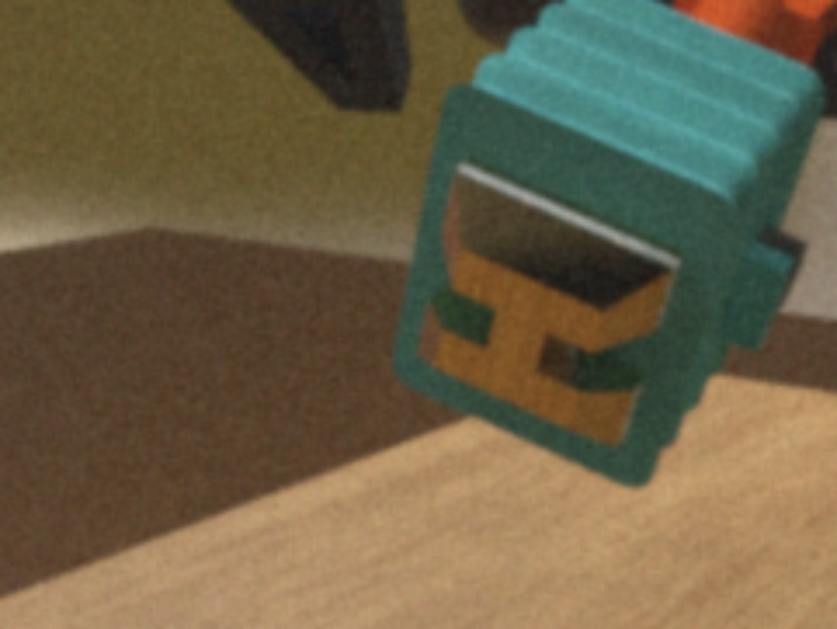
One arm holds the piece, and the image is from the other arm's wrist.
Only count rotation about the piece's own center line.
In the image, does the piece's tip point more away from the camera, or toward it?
Toward
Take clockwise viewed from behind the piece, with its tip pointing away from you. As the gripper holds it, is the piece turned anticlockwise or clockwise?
Anticlockwise
